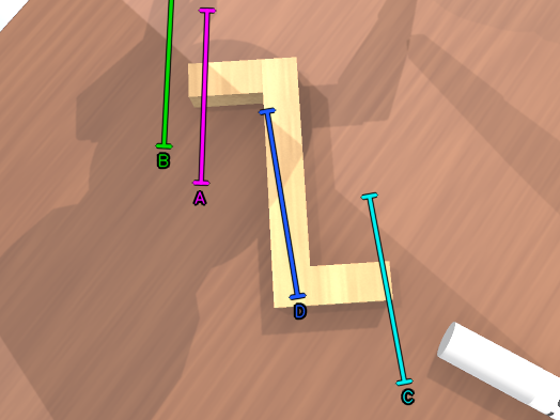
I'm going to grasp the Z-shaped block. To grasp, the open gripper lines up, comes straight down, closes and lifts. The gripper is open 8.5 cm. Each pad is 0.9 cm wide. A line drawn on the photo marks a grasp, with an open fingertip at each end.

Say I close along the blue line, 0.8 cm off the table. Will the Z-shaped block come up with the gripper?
No.
